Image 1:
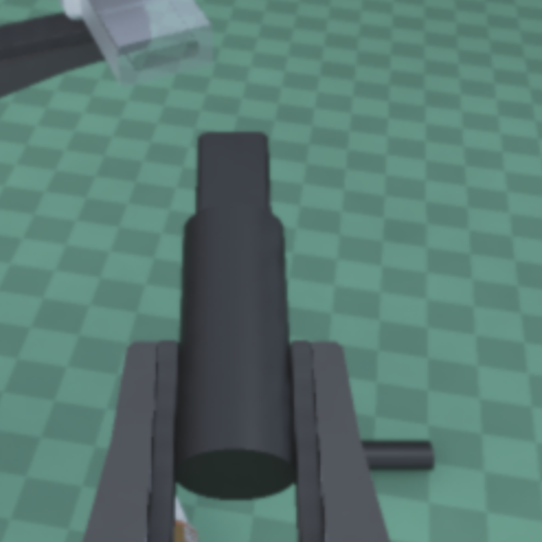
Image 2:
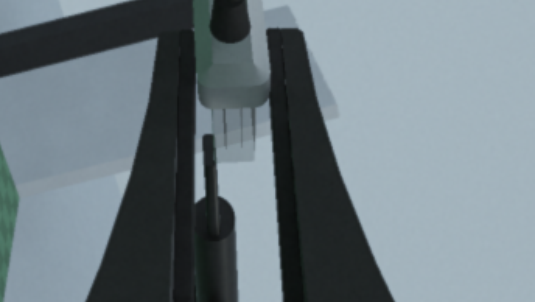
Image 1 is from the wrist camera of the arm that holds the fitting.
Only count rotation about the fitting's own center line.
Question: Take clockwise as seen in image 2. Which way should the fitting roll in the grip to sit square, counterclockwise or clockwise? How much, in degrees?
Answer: 0 deg
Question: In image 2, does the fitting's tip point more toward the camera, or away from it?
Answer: Toward
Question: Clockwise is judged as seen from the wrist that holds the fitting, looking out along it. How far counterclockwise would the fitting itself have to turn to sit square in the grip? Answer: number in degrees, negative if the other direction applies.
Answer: 0
